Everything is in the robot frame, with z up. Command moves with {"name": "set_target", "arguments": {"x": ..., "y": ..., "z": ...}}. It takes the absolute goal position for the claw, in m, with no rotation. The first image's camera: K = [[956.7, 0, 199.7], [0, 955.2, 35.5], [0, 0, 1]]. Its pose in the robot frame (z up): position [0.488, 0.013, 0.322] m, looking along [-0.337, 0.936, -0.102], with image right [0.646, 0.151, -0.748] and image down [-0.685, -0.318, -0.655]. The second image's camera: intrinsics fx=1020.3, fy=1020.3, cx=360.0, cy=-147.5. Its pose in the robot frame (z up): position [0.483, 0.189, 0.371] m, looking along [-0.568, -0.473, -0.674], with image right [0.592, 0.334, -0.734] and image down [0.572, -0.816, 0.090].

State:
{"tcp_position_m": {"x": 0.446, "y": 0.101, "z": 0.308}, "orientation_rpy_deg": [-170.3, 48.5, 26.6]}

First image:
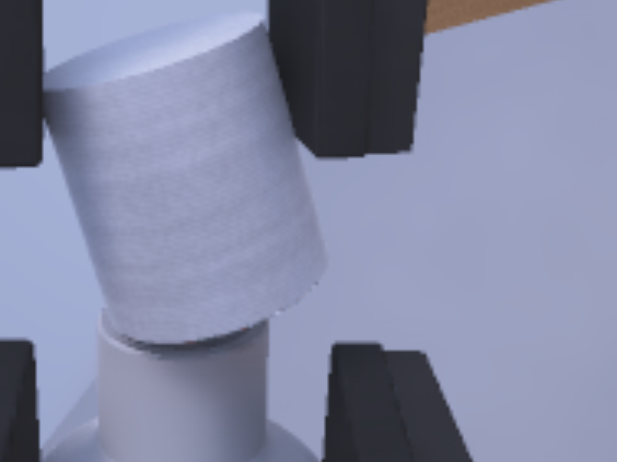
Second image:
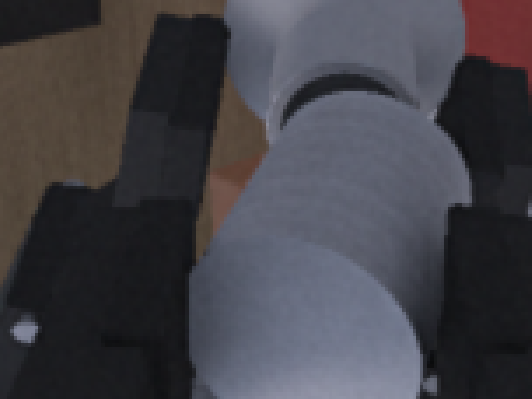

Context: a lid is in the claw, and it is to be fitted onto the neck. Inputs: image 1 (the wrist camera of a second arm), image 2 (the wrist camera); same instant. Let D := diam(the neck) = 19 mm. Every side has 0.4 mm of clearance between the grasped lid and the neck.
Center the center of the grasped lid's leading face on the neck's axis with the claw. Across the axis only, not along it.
{"name": "set_target", "arguments": {"x": 0.443, "y": 0.103, "z": 0.311}}

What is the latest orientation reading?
[-170.3, 48.5, 26.6]
